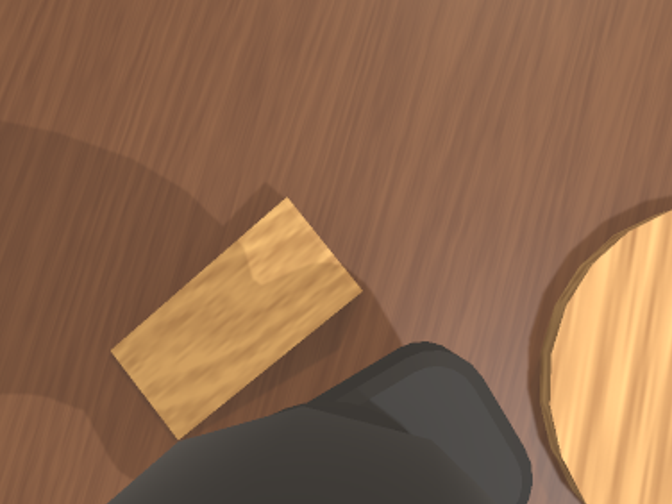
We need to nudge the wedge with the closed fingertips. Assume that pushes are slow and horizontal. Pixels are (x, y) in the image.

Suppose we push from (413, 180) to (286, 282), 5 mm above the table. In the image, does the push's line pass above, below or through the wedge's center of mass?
Through it

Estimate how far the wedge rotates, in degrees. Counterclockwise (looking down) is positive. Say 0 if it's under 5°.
0
